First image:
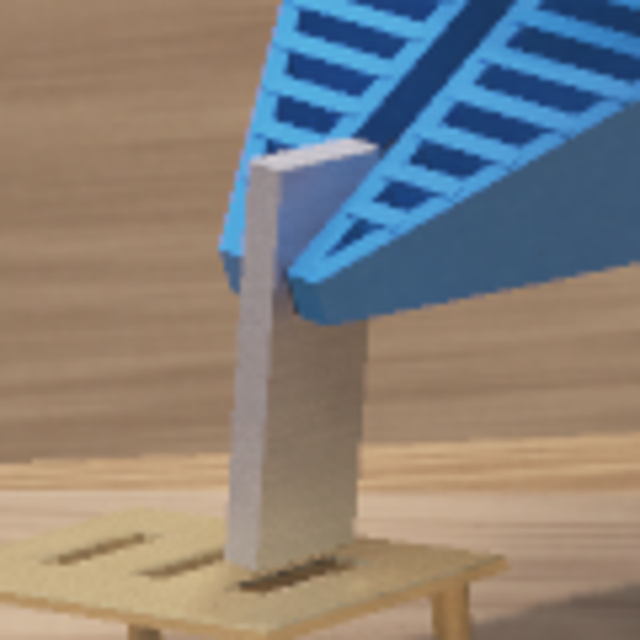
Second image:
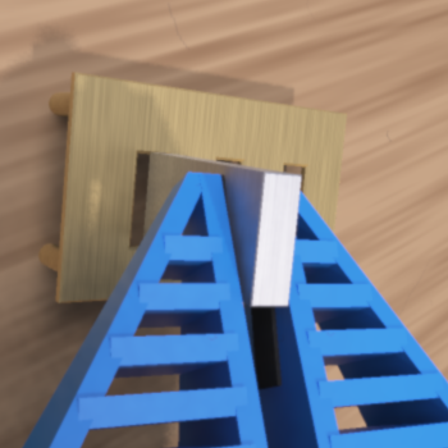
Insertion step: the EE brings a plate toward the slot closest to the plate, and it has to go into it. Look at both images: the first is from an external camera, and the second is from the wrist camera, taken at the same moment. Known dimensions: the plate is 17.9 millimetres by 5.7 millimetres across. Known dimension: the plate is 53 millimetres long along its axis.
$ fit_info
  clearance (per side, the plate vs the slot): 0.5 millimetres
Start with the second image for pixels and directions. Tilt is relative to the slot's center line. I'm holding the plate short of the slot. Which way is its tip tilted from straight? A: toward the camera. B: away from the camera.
B
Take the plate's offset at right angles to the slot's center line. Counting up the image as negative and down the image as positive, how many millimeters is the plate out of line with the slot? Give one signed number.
-1.1 mm
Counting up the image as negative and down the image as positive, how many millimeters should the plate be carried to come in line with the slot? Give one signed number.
+1.1 mm
